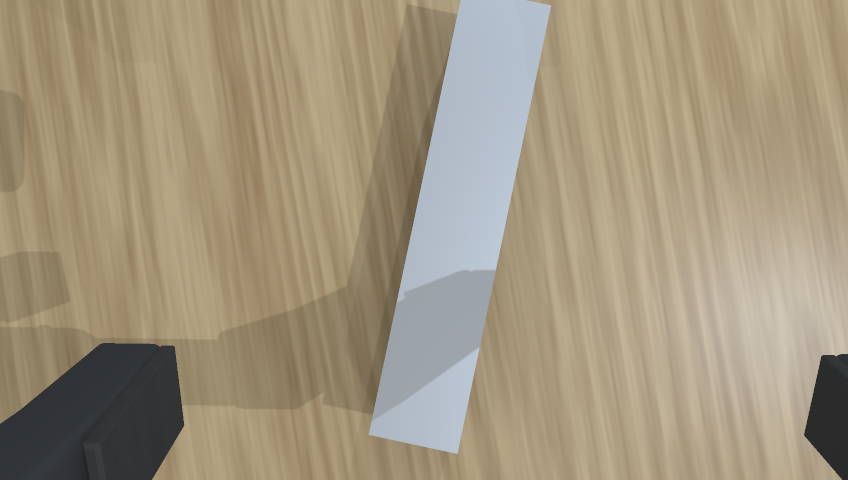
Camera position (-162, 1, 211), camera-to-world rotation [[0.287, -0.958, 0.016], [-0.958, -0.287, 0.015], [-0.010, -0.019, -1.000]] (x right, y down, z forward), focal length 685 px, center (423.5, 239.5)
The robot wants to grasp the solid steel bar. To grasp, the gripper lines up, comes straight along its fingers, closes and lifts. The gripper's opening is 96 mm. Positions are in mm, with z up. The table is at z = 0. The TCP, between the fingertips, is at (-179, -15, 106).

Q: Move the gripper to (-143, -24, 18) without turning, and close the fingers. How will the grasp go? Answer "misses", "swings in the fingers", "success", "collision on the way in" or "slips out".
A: success

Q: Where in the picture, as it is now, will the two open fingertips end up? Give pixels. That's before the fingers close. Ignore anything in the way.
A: (364, 213) and (704, 217)
